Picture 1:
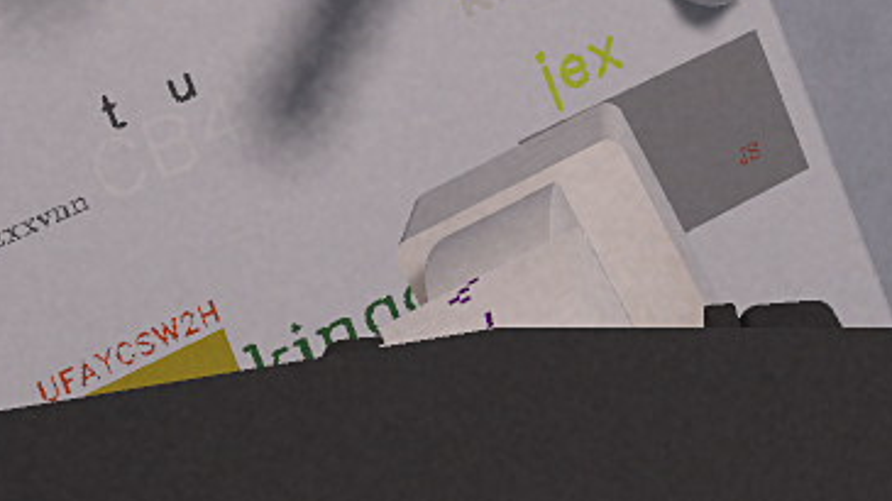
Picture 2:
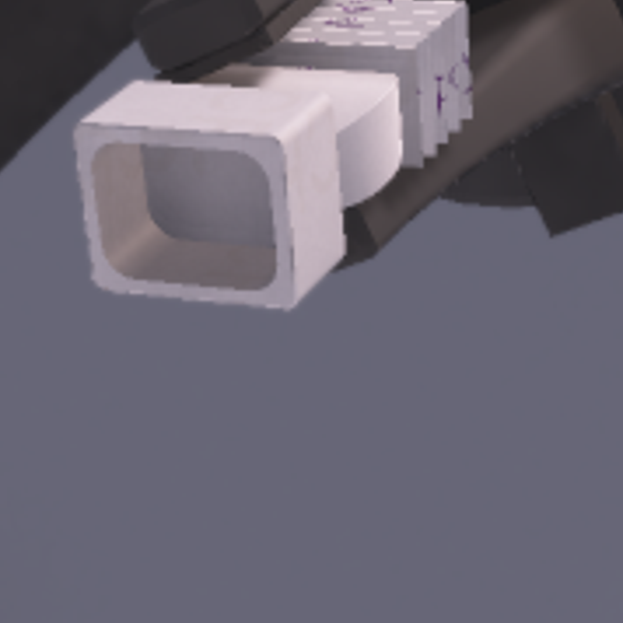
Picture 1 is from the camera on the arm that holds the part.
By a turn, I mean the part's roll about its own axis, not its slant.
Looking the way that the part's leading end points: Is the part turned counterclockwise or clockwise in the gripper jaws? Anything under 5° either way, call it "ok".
counterclockwise
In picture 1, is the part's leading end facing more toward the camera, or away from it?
away
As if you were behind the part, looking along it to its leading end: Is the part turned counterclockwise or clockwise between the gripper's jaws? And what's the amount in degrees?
counterclockwise, 23.1°
